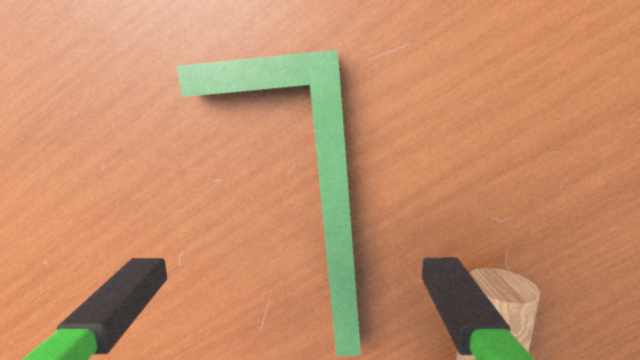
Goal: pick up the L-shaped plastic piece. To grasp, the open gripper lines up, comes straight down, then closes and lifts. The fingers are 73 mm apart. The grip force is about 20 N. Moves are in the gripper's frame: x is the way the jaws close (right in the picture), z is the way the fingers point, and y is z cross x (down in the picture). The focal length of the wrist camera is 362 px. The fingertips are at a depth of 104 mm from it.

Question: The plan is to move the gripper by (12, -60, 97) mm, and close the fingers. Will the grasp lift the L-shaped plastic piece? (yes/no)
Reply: no

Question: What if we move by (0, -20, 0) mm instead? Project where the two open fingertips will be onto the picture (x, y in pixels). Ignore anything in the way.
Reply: (158, 203) and (426, 202)
